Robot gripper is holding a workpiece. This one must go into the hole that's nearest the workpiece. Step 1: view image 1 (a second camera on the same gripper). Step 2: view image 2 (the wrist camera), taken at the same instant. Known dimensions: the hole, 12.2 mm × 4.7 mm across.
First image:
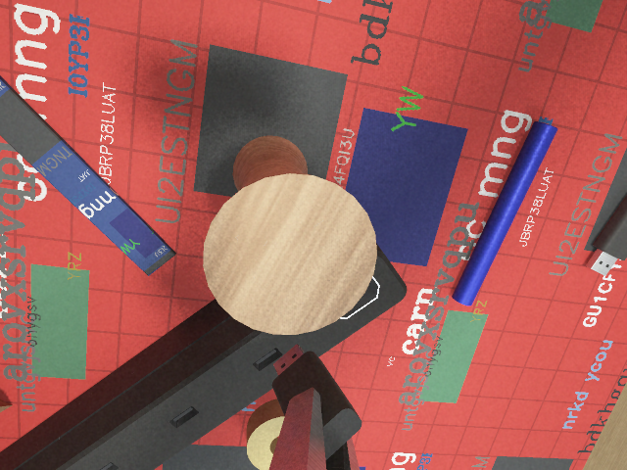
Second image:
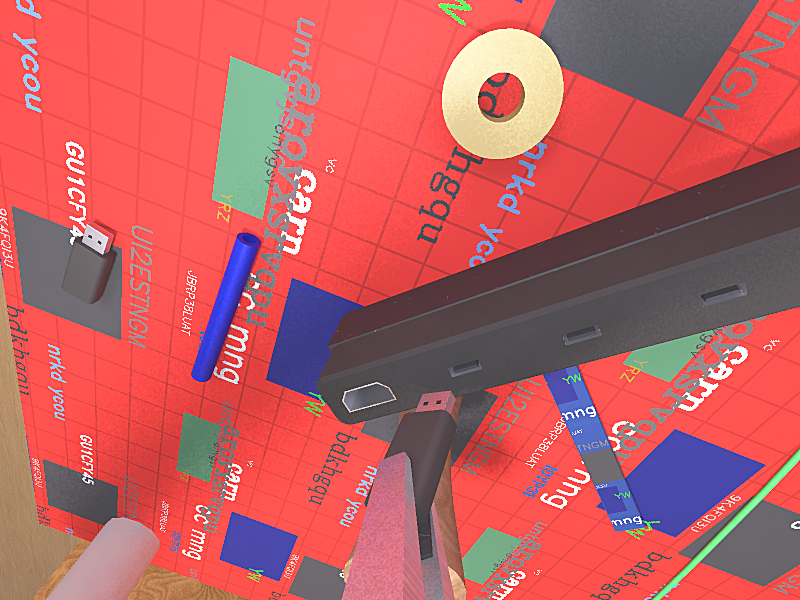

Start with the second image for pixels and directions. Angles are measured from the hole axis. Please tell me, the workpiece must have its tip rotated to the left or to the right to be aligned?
To the left.
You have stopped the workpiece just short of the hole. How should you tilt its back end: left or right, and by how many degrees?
Right, 11°
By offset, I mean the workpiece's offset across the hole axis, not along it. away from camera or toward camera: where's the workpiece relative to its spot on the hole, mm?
away from camera, 6 mm
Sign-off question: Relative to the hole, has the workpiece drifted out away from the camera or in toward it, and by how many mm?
Out away from the camera, 6 mm
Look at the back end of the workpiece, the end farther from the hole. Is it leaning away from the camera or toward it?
Away
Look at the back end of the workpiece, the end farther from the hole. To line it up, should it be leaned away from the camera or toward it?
Toward it
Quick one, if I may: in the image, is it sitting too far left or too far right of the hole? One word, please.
left
